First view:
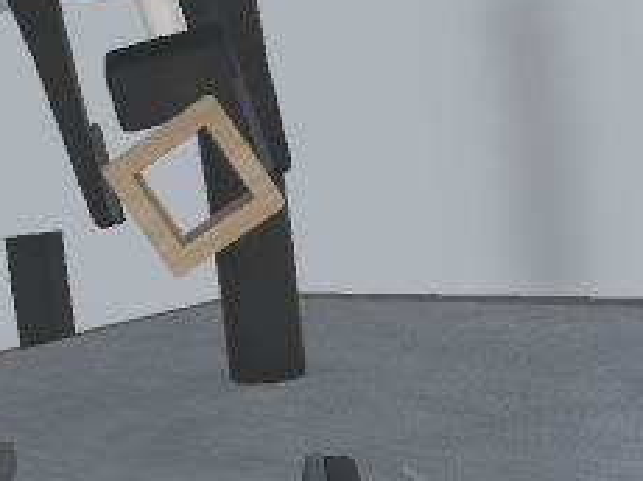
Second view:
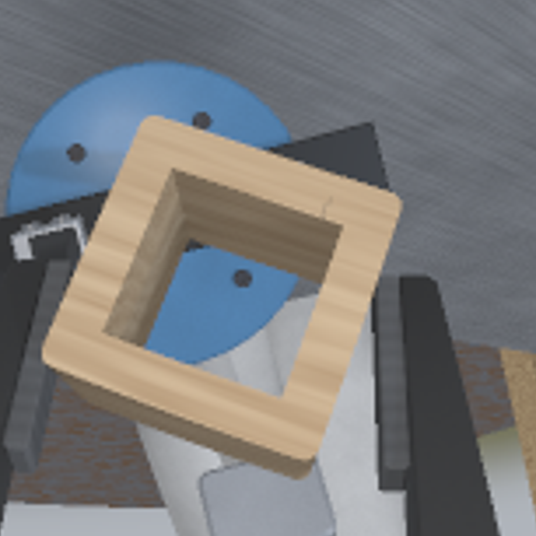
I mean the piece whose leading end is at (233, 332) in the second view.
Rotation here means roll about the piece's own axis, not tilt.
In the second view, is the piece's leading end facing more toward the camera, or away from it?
Away

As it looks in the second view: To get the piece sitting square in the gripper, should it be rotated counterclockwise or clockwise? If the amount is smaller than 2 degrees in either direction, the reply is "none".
Counterclockwise
